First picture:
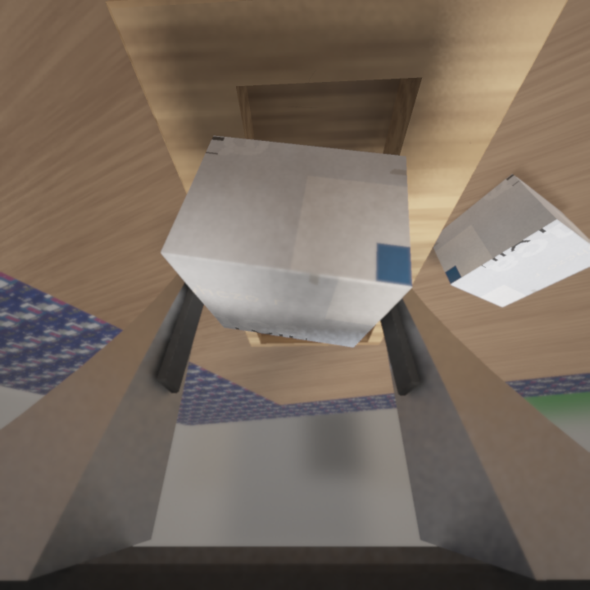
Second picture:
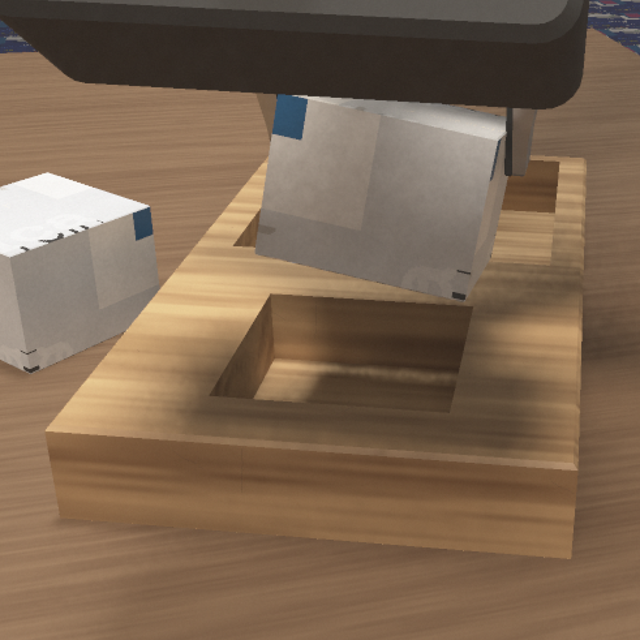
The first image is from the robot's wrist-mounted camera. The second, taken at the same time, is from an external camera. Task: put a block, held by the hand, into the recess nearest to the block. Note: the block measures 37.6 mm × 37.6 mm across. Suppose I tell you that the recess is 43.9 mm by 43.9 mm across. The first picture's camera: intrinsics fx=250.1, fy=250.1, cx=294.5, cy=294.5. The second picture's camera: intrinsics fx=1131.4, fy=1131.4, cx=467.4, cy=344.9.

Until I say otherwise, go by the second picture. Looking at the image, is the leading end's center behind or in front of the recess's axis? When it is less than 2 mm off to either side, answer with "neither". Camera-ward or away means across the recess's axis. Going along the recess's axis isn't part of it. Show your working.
The second picture: leading end at (381, 257), recess at (351, 347)
The first picture: leading end at (303, 213), recess at (323, 173)
Let g be the gap along the axis, d the offset away from the second picture's camera, and s the offset to the right in the second picture
s ≈ 6.2 mm
In the second picture it looks 16.9 mm out along the axis: 0.88 g + 0.47 d - 0.01 s = 16.9
In the first picture it looks 8.6 mm out along the axis: 0.48 g + 0.88 d + 0.02 s = 8.6
Solving: g = 19.9 mm, d = -1.2 mm
Final answer: neither
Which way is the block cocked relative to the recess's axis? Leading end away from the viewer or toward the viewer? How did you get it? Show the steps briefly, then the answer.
If it were straight, the block would be seen about 67° from end-on
It's seen about 76° from end-on
Its back end leans 76 - 67 = 9° away from the viewer, so its leading end points toward the viewer
Final answer: Toward
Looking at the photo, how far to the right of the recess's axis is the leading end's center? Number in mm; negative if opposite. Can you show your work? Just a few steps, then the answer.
Leading end at (381, 257), recess at (351, 347)
Gap along the axis ≈ 19.7 mm
Pushed straight in, it lands at (383, 349)
Its miss has a component of 31.4 px to the right
Scale that way ≈ 5.11 px/mm
Offset = 31.4 / 5.11 = 6.1 mm
Final answer: 6.1
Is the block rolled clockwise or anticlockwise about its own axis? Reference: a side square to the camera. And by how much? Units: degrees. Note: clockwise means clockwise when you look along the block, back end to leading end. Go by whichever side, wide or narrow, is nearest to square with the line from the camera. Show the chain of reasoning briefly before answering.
Across its leading end, its midline runs from (285, 234) to (478, 279)
Square to the camera, that would run from (282, 238) to (479, 275)
So it's rolled about 10° clockwise
Final answer: Clockwise, 10 degrees
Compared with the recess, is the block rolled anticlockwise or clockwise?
Clockwise
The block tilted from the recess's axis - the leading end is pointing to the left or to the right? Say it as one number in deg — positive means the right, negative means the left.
-11
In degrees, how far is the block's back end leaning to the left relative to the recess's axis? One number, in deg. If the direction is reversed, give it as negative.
-11
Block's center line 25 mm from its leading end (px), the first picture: (288, 300)
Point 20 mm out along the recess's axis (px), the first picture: (327, 213)
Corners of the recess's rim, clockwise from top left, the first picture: (235, 86), (422, 77), (378, 228), (262, 231)
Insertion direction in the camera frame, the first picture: [0.00, -0.81, 0.59]
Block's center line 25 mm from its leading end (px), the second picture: (405, 125)
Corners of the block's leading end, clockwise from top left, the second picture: (254, 254), (312, 218), (490, 259), (464, 303)
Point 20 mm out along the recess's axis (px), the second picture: (348, 253)
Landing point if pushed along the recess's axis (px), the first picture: (302, 174)
